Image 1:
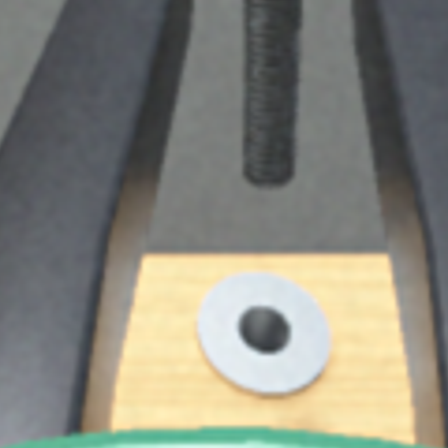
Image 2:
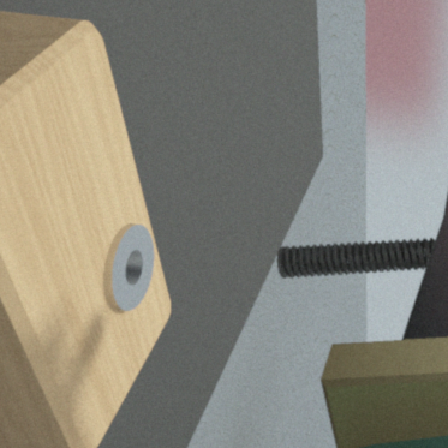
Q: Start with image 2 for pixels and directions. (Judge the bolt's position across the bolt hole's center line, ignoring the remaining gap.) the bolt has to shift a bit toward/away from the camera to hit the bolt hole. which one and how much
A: away, 4.3 mm

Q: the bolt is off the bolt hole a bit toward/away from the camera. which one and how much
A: toward, 4.3 mm

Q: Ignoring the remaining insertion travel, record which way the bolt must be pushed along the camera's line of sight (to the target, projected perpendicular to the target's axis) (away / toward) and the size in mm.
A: Away, 4.3 mm

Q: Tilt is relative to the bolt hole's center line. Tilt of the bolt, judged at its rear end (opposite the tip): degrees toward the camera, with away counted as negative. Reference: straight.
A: 4°

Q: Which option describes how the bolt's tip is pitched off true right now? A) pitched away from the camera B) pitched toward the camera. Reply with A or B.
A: A

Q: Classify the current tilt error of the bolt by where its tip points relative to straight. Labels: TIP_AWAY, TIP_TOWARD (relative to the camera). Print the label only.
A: TIP_AWAY

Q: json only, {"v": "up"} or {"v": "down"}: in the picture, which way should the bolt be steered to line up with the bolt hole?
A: {"v": "down"}

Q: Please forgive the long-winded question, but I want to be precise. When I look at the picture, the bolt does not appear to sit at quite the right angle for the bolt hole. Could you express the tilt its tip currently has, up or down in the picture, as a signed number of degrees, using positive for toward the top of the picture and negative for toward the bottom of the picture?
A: -9°

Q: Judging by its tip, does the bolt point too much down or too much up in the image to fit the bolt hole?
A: down

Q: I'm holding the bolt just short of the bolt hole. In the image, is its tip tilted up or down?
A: Down
